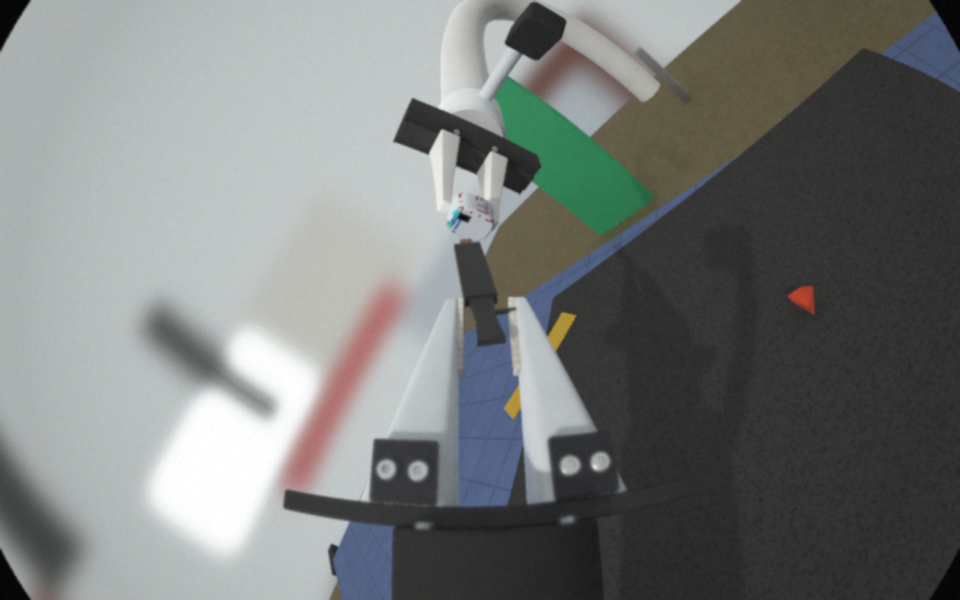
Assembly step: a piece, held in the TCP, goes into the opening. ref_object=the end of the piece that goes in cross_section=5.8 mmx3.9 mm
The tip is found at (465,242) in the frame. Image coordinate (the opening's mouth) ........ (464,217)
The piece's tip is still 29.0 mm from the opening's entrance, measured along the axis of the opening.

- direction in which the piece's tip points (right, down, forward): [-0.15, -0.58, 0.80]
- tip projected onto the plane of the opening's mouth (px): (466,207)
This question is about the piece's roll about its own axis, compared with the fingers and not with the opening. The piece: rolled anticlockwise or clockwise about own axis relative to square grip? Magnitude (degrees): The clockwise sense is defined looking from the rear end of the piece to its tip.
Unclear from this view: somewhere between 23° clockwise and 6° anticlockwise. A closer look or another angle would help.
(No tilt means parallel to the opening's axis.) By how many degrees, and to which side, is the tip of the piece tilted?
7° to the left
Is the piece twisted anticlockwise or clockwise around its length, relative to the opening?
anticlockwise
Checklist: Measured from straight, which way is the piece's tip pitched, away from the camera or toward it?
The tip is pitched 16° away from the camera.
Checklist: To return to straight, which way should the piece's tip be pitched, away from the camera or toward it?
The tip should be pitched 16° toward the camera.
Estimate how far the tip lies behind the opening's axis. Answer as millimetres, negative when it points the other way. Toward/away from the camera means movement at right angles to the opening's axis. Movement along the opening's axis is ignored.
-7
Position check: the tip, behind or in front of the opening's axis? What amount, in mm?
in front, 7 mm
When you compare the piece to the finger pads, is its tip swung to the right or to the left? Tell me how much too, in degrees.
left, 7°
